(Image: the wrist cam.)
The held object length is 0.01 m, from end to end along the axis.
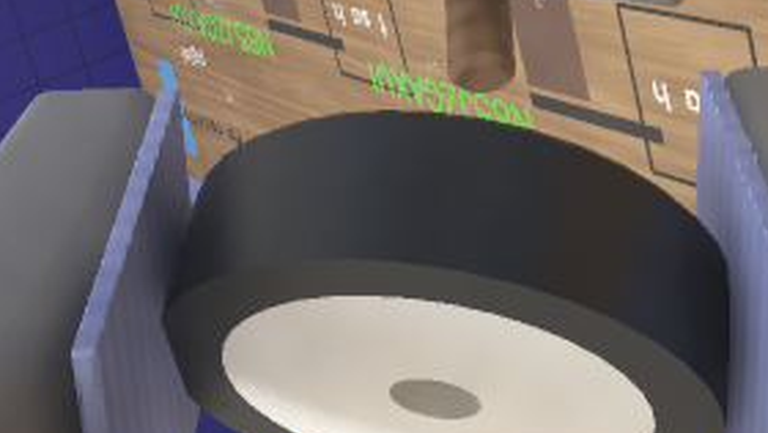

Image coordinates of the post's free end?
(482, 79)
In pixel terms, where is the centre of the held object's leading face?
(459, 253)
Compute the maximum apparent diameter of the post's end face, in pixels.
50
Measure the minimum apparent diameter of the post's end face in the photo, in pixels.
28
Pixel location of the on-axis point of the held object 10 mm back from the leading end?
(435, 395)
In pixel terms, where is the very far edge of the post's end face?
(482, 93)
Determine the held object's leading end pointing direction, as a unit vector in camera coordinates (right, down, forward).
[0.17, -0.77, 0.62]
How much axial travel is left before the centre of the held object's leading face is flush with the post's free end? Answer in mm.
15.0 mm
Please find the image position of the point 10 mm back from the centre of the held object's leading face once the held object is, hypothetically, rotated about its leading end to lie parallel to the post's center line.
(465, 397)
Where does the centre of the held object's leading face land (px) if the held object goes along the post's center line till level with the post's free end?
(451, 67)
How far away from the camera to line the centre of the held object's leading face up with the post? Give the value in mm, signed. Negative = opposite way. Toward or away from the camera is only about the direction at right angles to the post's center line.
1.8
